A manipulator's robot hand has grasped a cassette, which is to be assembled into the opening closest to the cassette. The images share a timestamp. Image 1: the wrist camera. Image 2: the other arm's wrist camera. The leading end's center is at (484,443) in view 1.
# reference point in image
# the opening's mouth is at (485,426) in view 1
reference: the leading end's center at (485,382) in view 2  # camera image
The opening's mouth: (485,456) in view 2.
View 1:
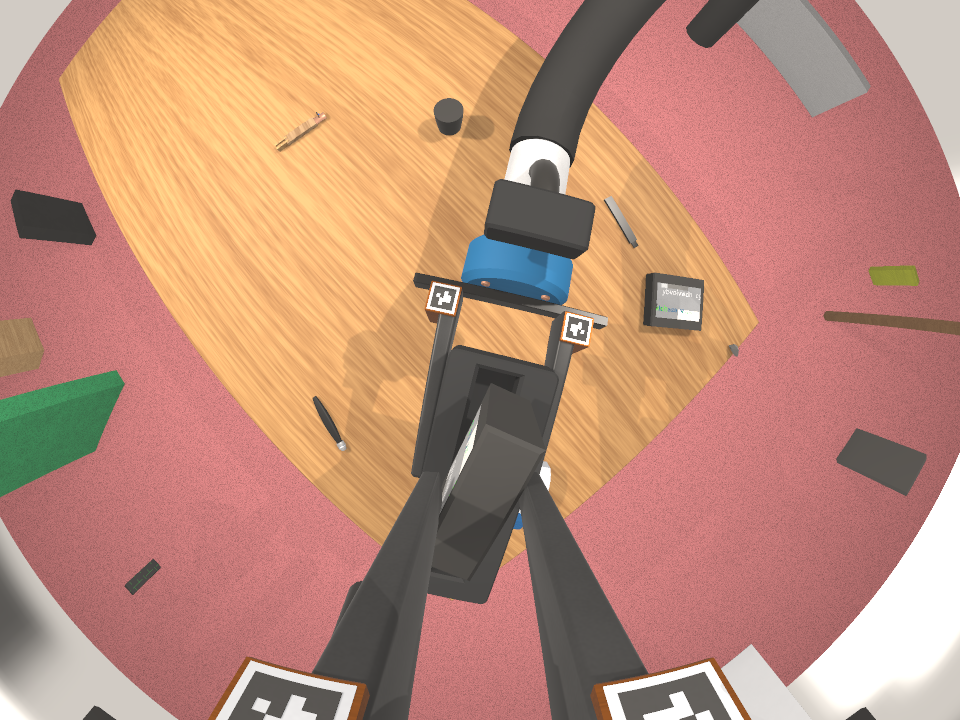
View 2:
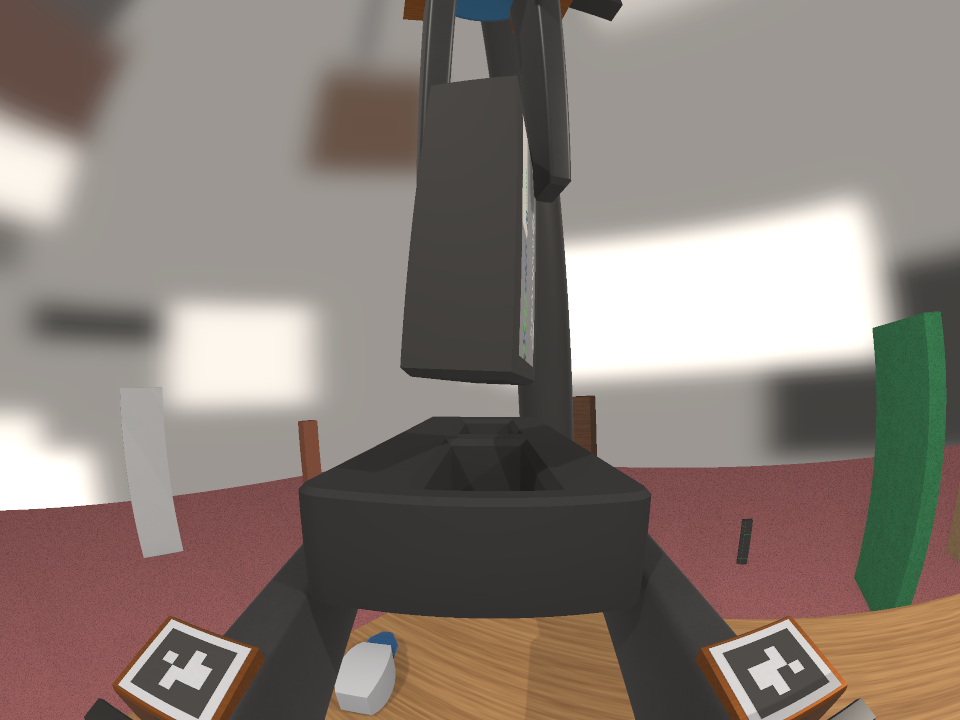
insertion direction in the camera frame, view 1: [0.01, -0.13, 0.99]
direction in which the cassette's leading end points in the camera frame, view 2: [-0.05, 1.00, -0.07]
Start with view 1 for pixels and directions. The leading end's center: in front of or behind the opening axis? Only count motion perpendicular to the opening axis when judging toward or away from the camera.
behind
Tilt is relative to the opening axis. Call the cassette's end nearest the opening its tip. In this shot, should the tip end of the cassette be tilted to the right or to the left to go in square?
It should be tilted to the left.
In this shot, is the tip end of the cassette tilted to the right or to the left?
It's tilted to the right.
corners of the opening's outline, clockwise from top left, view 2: (451,439), (520,439), (550,487), (417,486)
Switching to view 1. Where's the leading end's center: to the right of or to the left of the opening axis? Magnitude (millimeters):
left, 0.5 mm
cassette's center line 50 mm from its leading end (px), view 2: (493,188)
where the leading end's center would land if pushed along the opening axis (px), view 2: (484,454)
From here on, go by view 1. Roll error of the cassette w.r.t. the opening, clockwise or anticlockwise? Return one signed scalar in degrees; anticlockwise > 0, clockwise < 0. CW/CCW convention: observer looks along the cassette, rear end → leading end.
-10.8
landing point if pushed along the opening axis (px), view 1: (484,431)
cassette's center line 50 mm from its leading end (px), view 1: (479,491)
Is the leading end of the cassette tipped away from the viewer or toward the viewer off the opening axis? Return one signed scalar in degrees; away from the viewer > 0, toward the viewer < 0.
0.4
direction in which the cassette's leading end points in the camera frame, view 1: [0.05, -0.13, 0.99]
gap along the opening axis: 16.9 mm
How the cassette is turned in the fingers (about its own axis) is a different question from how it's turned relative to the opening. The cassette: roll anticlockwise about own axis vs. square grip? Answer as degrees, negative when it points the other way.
-24.6
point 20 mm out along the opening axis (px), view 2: (485,368)
